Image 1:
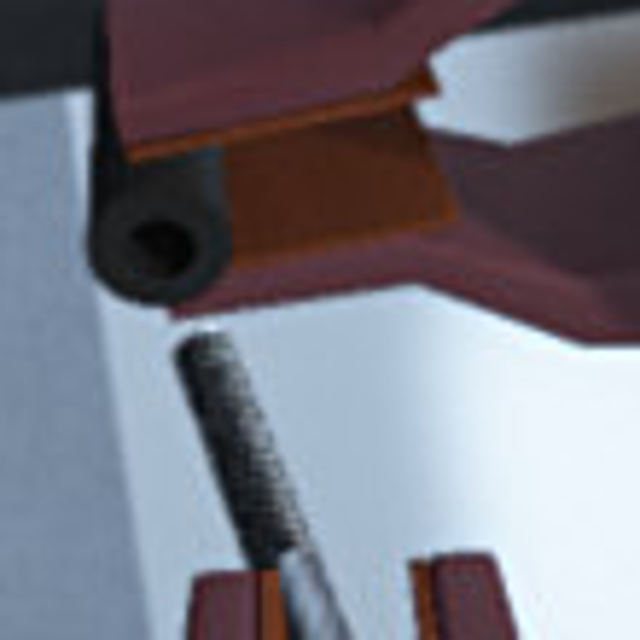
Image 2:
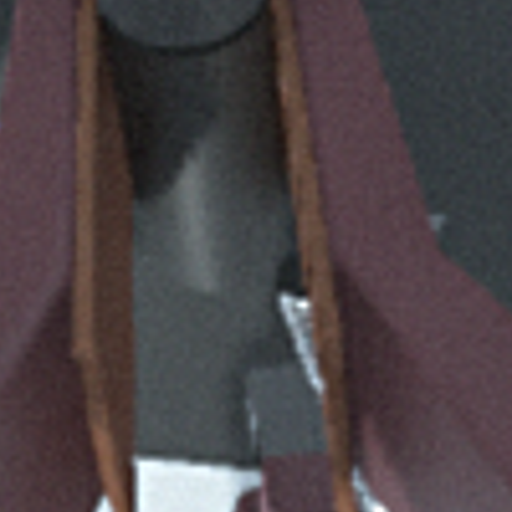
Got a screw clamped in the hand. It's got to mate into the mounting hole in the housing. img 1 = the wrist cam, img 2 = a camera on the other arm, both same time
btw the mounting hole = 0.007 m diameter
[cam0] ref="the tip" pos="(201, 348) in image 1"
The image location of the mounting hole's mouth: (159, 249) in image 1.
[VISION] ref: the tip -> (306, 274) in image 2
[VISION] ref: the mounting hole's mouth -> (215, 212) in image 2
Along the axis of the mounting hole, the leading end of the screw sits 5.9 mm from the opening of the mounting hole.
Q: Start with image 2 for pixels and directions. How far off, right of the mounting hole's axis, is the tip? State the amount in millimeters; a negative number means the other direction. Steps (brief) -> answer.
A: Tip at (306, 274), mounting hole at (215, 212)
Gap along the axis ≈ 5.9 mm
Pushed straight in, it lands at (301, 231)
Its miss has a component of 83.2 px right
Scale that way ≈ 11.49 px/mm
Offset = 83.2 / 11.49 = 7.2 mm
Answer: 7.2

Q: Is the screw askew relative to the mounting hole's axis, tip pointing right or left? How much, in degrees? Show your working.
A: Tip at (306, 274)
10 mm back along its center line: (339, 362)
If it were straight, that would be at (313, 342)
The difference has a component of 22.9 px right
At about 11.11 px/mm, that's 22.9 / 11.11 = 2.1 mm
Its rear end leans asin(2.1 / 10) = 12° that way, so its tip points left
Answer: left, 12°

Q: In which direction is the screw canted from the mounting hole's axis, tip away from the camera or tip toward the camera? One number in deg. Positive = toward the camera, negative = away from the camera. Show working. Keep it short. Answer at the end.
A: Tip at (306, 274)
10 mm back along its center line: (339, 362)
If it were straight, that would be at (313, 342)
The difference has a component of 25.4 px toward the camera
At about 11.74 px/mm, that's 25.4 / 11.74 = 2.2 mm
Its rear end leans asin(2.2 / 10) = 13° that way, so its tip points away from the camera
Answer: -13

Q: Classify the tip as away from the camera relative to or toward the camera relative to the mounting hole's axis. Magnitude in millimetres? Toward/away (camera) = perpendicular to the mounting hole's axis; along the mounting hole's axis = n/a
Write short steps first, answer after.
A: Image 2: tip at (306, 274), mounting hole at (215, 212)
Image 1: tip at (201, 348), mounting hole at (159, 249)
Let g be the gap along the axis, d the offset away from image 2's camera, and s the offset to the right in image 2
s ≈ 7.2 mm
In image 2 it looks 5.5 mm out along the axis: 0.56 g - 0.83 d + 0.04 s = 5.5
In image 1 it looks 9.0 mm out along the axis: 0.61 g + 0.13 d + 0.78 s = 9.0
Solving: g = 6.0 mm, d = -2.2 mm
Answer: toward, 2.2 mm
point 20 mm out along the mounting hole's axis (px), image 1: (165, 404)
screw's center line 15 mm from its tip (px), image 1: (254, 487)
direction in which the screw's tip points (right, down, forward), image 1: [-0.29, -0.56, 0.77]
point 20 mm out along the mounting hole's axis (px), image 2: (235, 348)
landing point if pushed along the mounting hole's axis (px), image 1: (198, 306)
